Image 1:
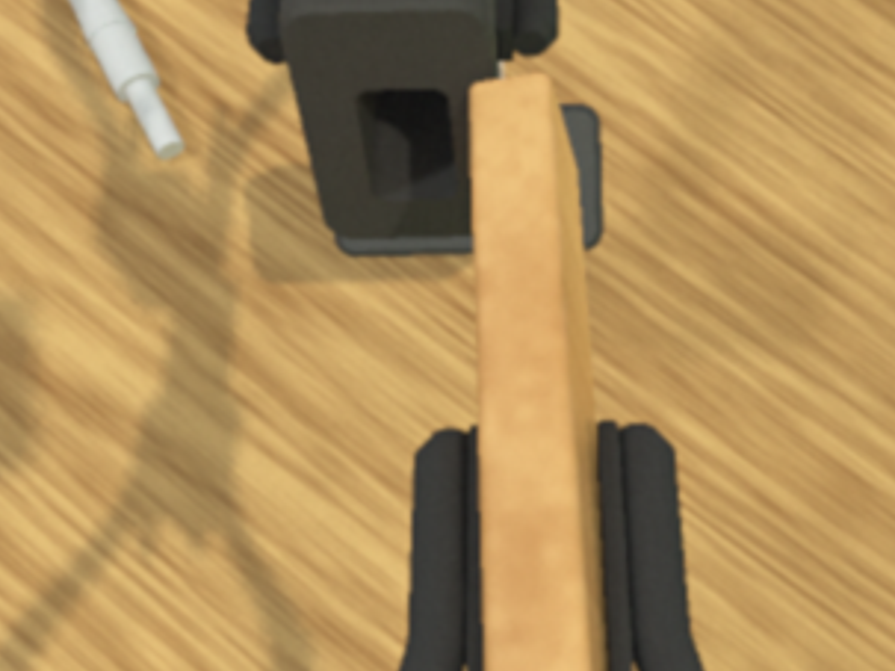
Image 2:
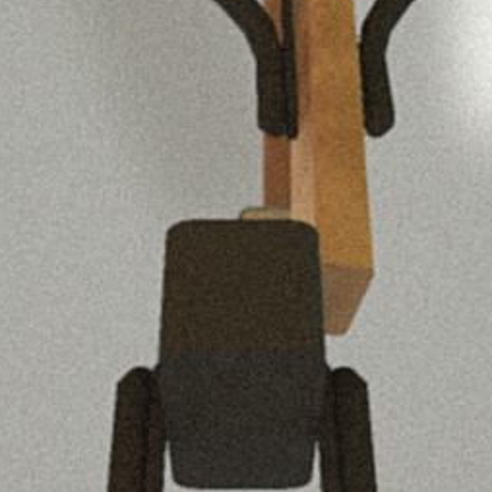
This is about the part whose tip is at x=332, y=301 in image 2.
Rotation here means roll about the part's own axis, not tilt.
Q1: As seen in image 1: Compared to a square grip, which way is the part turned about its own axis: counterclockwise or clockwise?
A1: counterclockwise

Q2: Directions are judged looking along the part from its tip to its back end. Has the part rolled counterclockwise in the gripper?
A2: no

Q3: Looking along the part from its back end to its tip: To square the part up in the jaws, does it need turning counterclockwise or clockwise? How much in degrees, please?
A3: clockwise, 10°

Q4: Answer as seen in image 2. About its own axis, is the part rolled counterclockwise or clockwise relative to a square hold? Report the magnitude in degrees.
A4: clockwise, 10°
